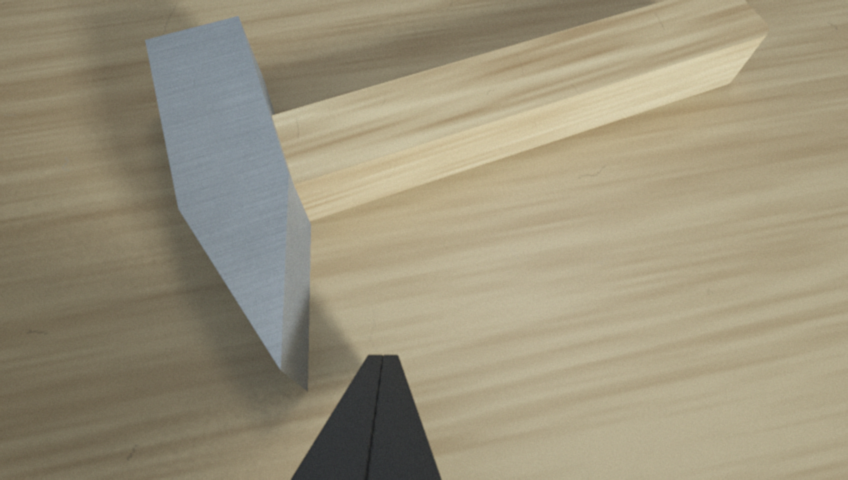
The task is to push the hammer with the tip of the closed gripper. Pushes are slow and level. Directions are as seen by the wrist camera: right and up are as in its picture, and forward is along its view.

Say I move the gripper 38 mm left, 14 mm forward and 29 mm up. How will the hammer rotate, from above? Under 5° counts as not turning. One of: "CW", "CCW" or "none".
CW
